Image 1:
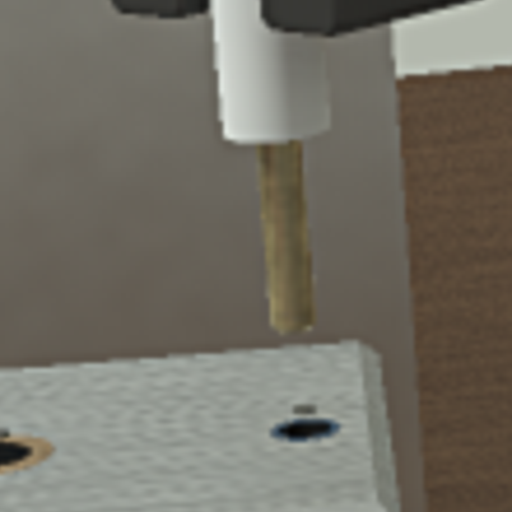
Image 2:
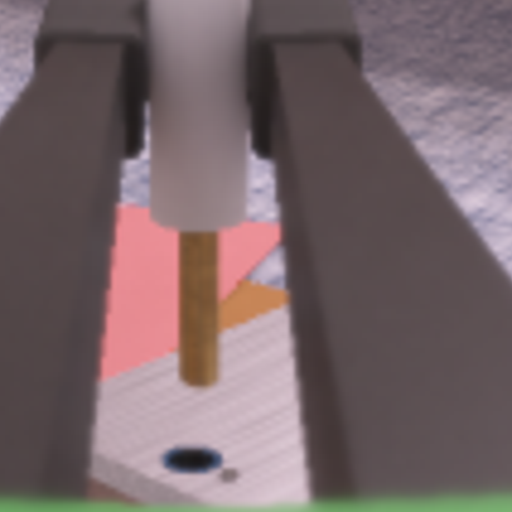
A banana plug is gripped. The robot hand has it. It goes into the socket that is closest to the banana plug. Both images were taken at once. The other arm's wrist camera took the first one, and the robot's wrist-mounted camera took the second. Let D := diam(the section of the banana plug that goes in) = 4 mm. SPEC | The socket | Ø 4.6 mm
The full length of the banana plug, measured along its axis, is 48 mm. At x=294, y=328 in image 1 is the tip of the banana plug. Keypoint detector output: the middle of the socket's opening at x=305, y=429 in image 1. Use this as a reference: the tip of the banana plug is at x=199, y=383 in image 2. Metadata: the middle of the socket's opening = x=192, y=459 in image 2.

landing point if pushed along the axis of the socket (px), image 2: x=199, y=461
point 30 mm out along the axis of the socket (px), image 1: x=280, y=96
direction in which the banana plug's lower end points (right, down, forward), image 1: [0.08, 0.99, 0.15]
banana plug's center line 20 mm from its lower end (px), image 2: x=198, y=196
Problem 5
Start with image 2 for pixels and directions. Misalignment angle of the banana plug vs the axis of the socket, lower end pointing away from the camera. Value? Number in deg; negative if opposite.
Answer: -1
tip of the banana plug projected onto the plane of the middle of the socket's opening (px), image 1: x=301, y=427
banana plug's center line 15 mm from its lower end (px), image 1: x=280, y=162
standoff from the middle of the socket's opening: 9 mm
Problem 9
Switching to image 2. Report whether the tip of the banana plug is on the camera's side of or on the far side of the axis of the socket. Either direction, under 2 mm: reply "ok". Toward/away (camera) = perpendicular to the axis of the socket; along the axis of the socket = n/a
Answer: ok
